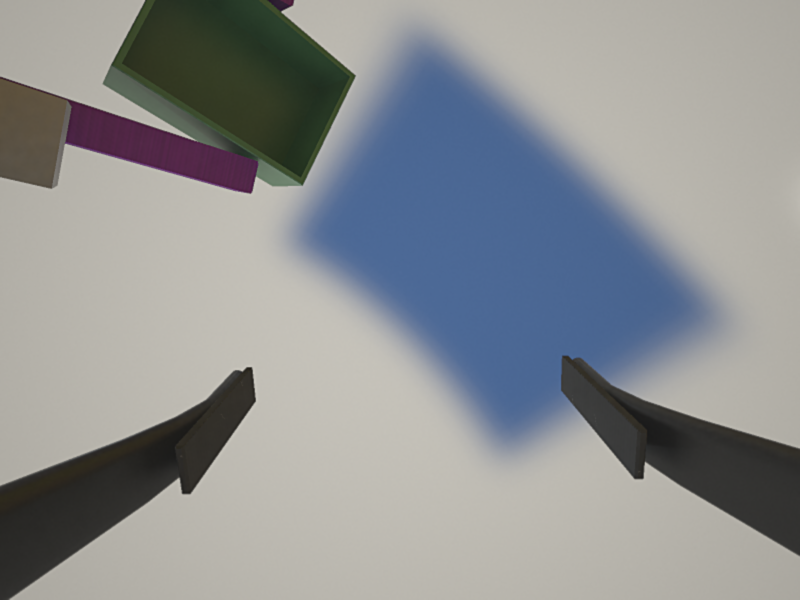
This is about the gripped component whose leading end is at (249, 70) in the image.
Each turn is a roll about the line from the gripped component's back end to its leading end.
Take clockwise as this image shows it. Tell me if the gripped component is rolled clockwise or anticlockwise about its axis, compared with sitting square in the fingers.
Clockwise
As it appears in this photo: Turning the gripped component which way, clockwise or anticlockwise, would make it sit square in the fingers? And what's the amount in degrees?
15° anticlockwise
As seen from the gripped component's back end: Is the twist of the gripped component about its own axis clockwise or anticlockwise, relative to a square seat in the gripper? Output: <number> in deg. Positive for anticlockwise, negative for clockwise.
+15
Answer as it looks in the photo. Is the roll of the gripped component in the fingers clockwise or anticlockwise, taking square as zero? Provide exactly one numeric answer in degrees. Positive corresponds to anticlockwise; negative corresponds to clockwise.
-15
